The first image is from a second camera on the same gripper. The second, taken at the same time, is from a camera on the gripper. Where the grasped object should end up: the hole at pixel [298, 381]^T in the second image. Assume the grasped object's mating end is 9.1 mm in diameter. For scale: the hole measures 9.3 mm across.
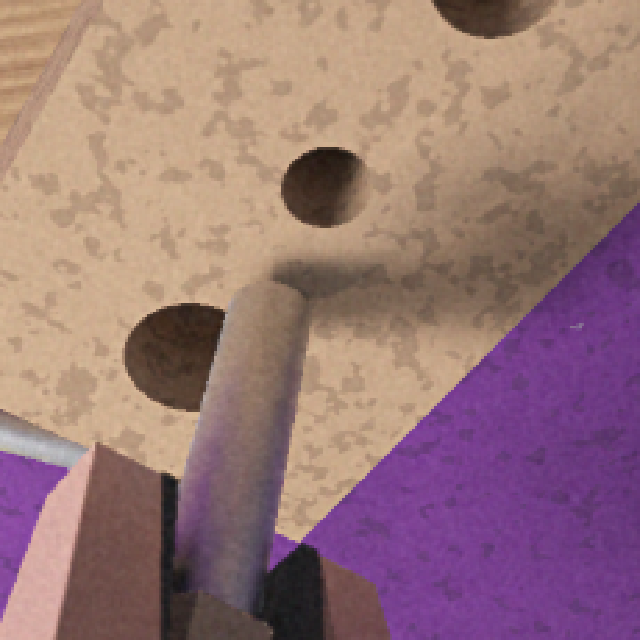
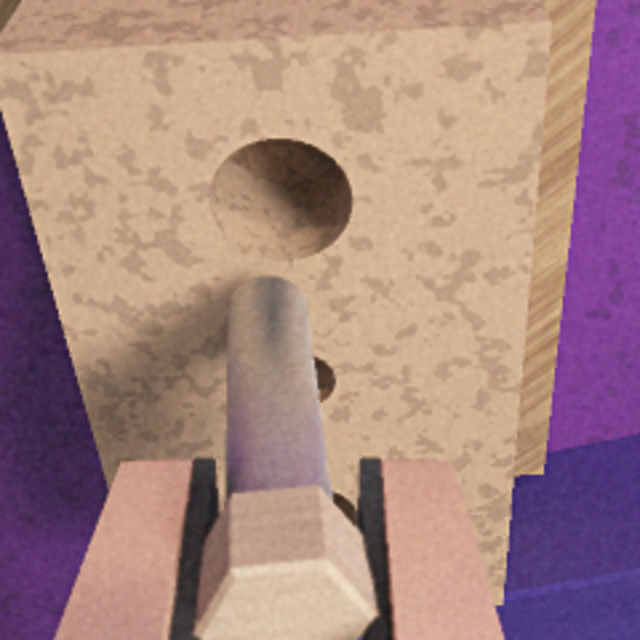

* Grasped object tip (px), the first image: [270, 313]
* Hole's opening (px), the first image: [326, 188]
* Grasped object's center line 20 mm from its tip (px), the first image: [239, 453]
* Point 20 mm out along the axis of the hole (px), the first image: [340, 301]
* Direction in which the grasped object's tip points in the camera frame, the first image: [0.16, -0.66, 0.73]
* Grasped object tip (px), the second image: [267, 310]
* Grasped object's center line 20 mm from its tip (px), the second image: [273, 408]
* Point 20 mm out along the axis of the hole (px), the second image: [296, 503]
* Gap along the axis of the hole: 3.4 mm
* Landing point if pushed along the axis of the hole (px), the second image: [268, 292]
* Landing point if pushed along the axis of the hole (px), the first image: [269, 295]
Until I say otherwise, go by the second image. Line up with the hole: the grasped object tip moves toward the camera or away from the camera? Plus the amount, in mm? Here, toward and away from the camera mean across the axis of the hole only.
Away, 13.8 mm
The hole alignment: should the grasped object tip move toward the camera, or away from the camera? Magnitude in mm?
Away, 13.8 mm
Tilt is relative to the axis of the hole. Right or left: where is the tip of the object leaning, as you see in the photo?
left
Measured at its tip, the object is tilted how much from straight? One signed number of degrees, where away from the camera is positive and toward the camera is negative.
+10°
